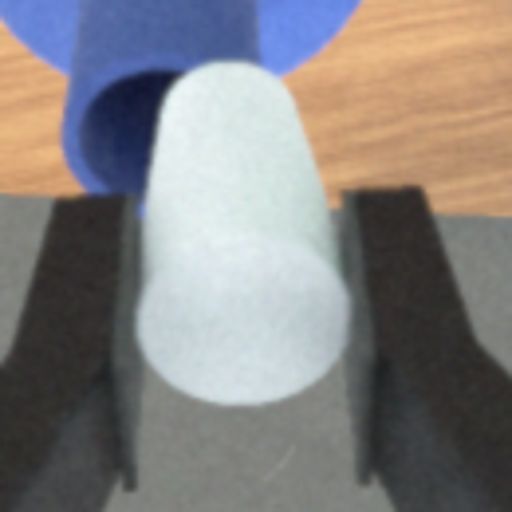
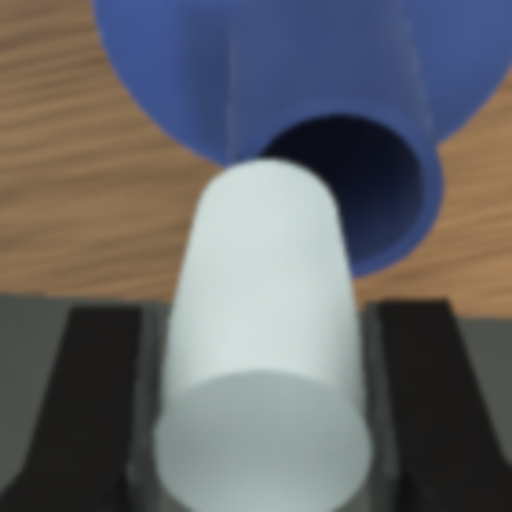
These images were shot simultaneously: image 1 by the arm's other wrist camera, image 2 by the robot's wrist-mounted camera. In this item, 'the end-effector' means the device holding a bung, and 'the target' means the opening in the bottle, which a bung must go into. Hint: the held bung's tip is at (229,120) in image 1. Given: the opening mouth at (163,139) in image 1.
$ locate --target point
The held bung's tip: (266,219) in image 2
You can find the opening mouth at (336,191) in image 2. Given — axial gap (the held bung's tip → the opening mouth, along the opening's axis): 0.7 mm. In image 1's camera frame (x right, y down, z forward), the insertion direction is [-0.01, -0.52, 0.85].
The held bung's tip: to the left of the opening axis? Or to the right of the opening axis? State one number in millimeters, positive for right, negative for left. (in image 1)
8
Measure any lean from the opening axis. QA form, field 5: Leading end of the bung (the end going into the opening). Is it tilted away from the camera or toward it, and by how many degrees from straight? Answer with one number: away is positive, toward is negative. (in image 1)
4°
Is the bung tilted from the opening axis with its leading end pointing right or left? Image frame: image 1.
Left
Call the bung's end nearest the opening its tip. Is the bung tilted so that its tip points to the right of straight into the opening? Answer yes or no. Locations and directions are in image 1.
no
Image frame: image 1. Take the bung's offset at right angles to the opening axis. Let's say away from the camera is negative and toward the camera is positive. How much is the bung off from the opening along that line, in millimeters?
+3 mm
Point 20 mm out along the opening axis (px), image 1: (157,245)
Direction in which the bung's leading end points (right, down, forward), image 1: [-0.04, -0.47, 0.88]
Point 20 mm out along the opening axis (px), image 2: (347,291)
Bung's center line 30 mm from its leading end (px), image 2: (262,396)
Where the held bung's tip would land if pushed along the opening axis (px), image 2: (266,215)
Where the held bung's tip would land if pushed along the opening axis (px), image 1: (229,117)
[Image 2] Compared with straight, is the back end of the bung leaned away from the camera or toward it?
Away from the camera
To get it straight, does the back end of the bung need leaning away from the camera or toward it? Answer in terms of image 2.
Toward the camera
